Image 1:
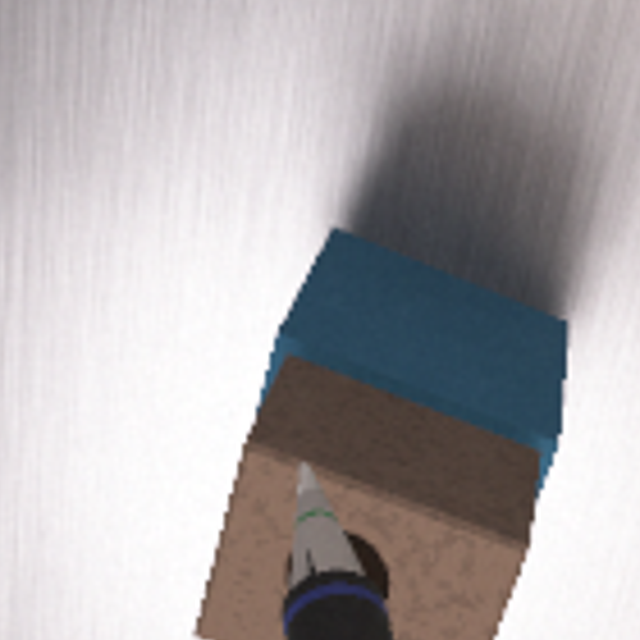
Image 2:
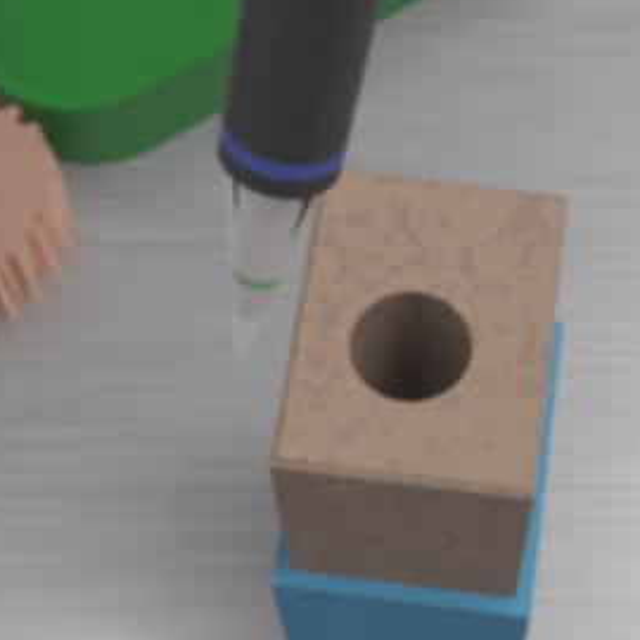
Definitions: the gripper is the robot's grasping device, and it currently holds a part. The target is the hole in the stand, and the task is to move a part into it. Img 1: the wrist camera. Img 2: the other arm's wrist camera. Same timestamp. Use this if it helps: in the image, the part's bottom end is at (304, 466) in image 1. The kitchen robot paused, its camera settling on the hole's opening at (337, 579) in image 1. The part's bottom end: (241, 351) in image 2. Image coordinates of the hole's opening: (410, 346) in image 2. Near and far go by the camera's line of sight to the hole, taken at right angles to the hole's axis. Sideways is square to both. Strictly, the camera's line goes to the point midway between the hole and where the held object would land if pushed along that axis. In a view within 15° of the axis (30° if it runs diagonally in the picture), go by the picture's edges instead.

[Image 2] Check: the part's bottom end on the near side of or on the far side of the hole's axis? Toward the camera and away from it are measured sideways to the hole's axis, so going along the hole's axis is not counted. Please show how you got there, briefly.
Image 2: leading end at (241, 351), hole at (410, 346)
Image 1: leading end at (304, 466), hole at (337, 579)
Let g be the gap along the axis, d the offset away from image 2's camera, and s the offset to the right in image 2
s ≈ -14.5 mm
In image 2 it looks -0.4 mm out along the axis: 0.45 g + 0.89 d + 0.1 s = -0.4
In image 1 it looks -9.0 mm out along the axis: 0.43 g - 0.22 d + 0.87 s = -9.0
Solving: g = 7.2 mm, d = -2.4 mm
Answer: Near side
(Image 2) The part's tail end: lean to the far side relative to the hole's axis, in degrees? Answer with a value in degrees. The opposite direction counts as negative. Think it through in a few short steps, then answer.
If it were straight, the part would be seen about 27° from end-on
It's seen about 44° from end-on
Its tail end leans 44 - 27 = 17° to the far side, so its leading end points to the near side
Answer: 17
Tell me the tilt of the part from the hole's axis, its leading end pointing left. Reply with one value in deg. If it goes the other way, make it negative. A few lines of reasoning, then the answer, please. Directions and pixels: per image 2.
Leading end at (241, 351)
20 mm back along its center line: (277, 167)
If it were straight, that would be at (213, 226)
The difference has a component of 67.6 px right
At about 13.73 px/mm, that's 67.6 / 13.73 = 4.9 mm
Its tail end leans asin(4.9 / 20) = 14° that way, so its leading end points left
Answer: 14
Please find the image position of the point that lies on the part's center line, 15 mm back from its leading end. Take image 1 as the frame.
(325, 567)
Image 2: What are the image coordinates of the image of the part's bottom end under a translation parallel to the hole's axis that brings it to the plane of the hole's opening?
(249, 389)
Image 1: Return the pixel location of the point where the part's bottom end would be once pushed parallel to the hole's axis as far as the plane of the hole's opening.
(315, 439)
